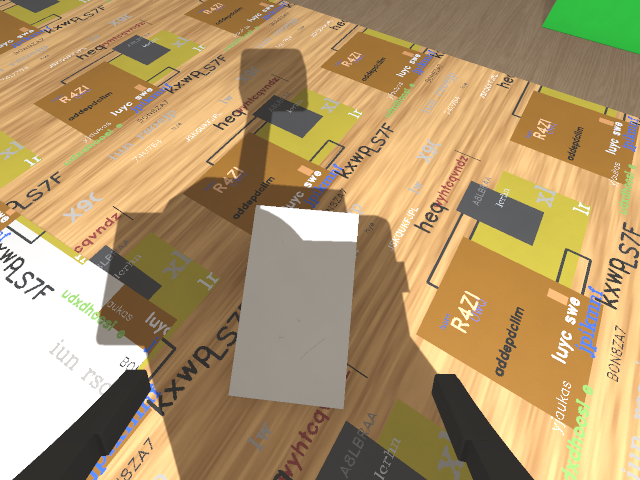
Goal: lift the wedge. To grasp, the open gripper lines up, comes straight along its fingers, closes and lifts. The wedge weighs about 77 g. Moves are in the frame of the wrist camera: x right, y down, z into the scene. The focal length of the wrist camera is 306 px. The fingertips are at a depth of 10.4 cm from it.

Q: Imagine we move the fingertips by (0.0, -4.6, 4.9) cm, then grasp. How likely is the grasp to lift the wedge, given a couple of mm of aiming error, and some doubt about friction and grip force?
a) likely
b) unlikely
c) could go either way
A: c

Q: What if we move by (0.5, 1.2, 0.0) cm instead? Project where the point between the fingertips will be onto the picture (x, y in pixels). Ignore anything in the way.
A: (304, 417)

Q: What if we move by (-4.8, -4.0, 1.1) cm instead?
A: (165, 261)

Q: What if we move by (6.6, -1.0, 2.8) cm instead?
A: (449, 328)

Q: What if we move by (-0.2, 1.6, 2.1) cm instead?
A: (291, 396)

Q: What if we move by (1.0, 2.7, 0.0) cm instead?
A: (321, 461)
